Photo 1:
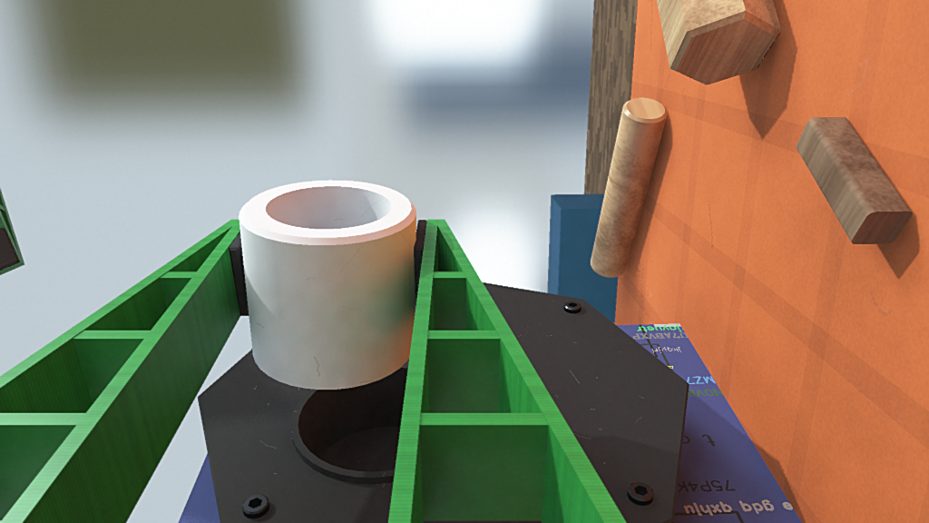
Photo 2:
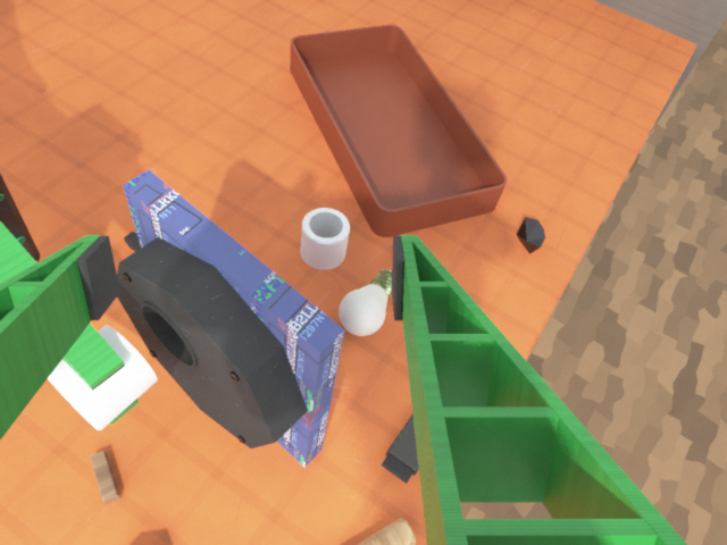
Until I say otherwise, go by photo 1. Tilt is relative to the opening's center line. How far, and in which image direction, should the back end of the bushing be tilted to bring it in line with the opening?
3° to the left
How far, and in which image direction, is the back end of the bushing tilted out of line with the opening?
3° to the right
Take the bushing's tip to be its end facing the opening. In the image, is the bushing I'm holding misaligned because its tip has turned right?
No
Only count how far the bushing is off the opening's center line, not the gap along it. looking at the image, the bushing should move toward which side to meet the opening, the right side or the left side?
the right side
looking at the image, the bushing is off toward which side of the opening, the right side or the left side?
the left side
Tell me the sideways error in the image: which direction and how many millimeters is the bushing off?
Left, 8 mm
